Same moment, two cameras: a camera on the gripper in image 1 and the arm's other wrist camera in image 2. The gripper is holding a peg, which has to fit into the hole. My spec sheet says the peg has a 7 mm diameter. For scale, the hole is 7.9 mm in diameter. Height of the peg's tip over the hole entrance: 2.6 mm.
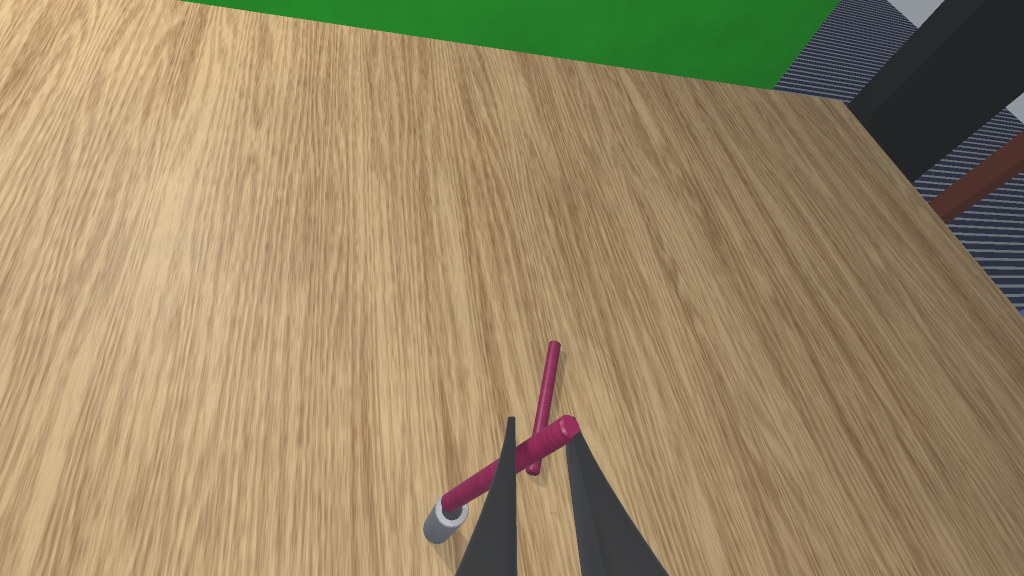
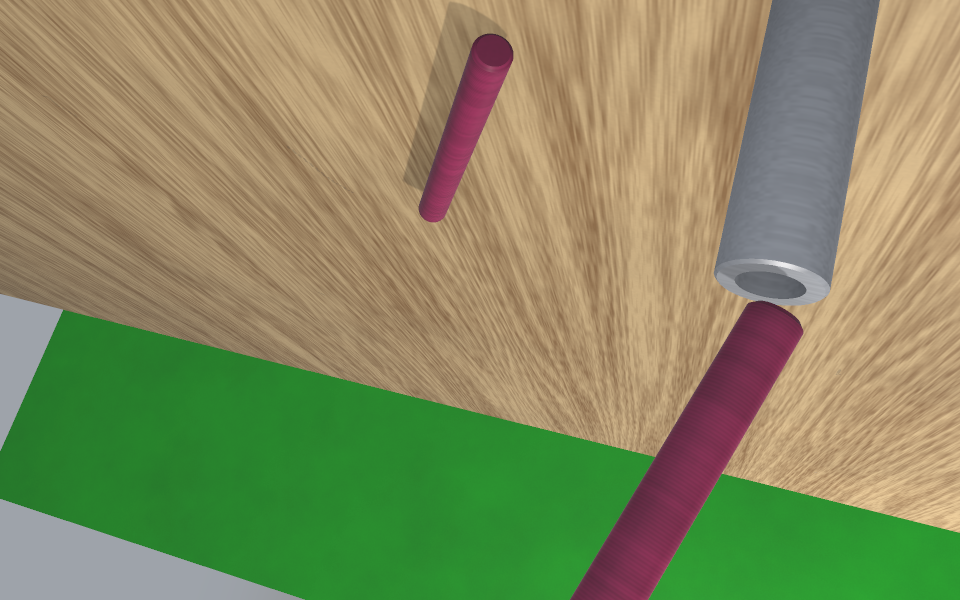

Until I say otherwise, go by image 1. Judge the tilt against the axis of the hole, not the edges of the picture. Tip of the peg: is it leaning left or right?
Left.
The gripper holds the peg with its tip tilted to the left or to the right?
The tip is tilted to the left.
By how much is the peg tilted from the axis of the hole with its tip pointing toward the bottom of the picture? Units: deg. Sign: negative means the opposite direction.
5
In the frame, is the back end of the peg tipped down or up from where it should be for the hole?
up
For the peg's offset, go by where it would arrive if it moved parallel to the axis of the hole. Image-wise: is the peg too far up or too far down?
Too far up
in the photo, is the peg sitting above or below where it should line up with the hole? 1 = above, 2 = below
1
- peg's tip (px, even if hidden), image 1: (448, 502)
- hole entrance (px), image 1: (452, 509)
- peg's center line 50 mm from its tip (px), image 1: (520, 458)
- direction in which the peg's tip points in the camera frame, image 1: [-0.53, 0.55, 0.65]
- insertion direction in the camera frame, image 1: [-0.25, 0.55, 0.79]
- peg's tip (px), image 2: (777, 314)
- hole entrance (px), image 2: (769, 285)
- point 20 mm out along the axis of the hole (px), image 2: (737, 454)
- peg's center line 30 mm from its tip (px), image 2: (644, 538)
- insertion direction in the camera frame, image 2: [0.27, -0.92, 0.28]
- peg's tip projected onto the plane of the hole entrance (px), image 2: (781, 293)
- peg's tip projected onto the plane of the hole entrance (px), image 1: (447, 504)
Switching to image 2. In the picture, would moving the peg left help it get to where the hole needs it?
Yes
